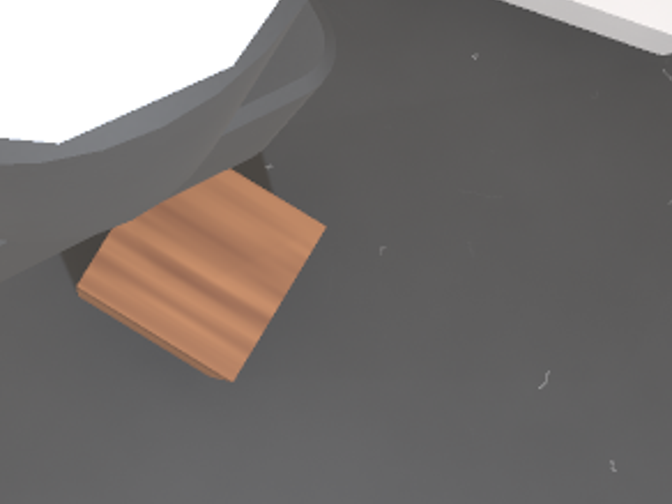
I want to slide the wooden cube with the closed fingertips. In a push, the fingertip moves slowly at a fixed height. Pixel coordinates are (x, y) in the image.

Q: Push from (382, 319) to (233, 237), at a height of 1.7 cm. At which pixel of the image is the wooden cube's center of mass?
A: (191, 264)

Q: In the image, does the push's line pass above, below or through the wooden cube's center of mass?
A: Above it

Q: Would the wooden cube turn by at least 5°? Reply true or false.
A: true
